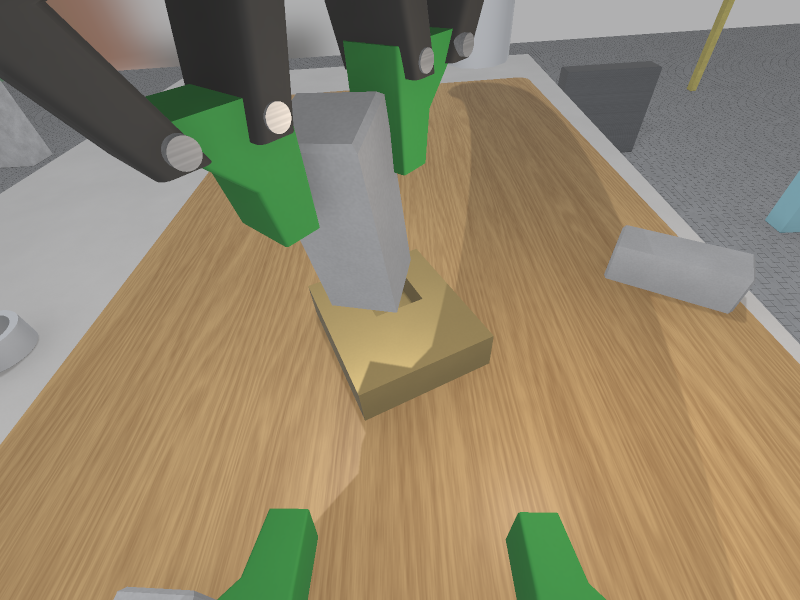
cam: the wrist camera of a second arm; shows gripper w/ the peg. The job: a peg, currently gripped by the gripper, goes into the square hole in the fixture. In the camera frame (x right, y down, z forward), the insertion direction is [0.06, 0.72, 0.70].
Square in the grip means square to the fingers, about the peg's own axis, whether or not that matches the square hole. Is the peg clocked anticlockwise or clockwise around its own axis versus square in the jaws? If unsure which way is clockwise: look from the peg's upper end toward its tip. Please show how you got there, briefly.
Across its tip, its midline runs from (346, 281) to (400, 286)
Square in the fingers, that would run from (352, 271) to (394, 297)
So it's rolled about 27° anticlockwise
Final answer: Anticlockwise

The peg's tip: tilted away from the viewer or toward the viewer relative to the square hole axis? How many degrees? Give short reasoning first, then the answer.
If it were straight, the peg would be seen about 49° from end-on
It's seen about 39° from end-on
Its upper end leans 49 - 39 = 10° toward the viewer, so its tip points away from the viewer
Final answer: Away, 10°

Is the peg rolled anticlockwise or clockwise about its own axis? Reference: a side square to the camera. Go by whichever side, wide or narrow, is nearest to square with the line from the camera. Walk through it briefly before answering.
Across its tip, its midline runs from (346, 281) to (400, 286)
Square to the camera, that would run from (345, 292) to (400, 275)
So it's rolled about 28° clockwise
Final answer: Clockwise

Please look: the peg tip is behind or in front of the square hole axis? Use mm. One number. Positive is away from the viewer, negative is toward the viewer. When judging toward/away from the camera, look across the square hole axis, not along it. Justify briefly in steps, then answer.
Tip at (373, 284), square hole at (389, 292)
Gap along the axis ≈ 38.7 mm
Pushed straight in, it lands at (384, 357)
Its miss has a component of 64.1 px toward the viewer
Scale that way ≈ 1.72 px/mm
Offset = 64.1 / 1.72 = 37.3 mm
Final answer: -37.3

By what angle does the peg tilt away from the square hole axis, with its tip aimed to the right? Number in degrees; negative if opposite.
5

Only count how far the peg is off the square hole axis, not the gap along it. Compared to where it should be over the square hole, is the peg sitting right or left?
left

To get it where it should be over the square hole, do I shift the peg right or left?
right

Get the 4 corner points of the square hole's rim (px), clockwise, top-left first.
(357, 286), (400, 270), (422, 298), (376, 316)

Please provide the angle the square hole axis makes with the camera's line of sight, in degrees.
47°

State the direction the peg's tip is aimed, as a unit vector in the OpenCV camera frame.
[0.13, 0.57, 0.81]

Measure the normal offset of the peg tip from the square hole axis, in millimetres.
37.6 mm
